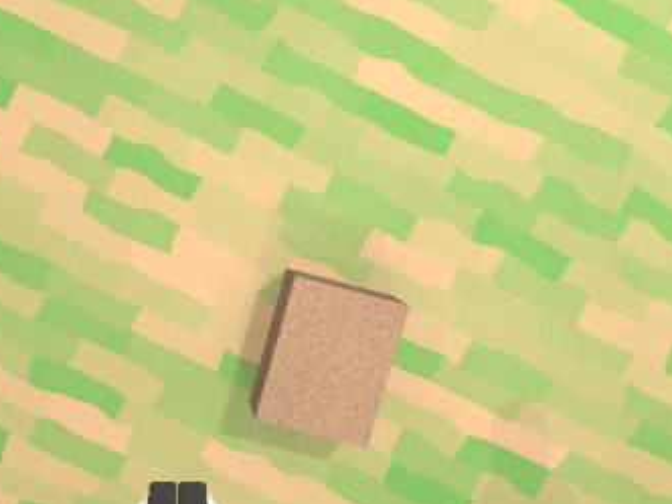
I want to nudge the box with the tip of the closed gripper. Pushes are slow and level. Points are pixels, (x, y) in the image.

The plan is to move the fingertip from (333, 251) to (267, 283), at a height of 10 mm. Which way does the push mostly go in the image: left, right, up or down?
left

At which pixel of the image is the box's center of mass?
(325, 356)

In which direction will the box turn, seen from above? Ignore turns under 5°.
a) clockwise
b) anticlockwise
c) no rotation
b
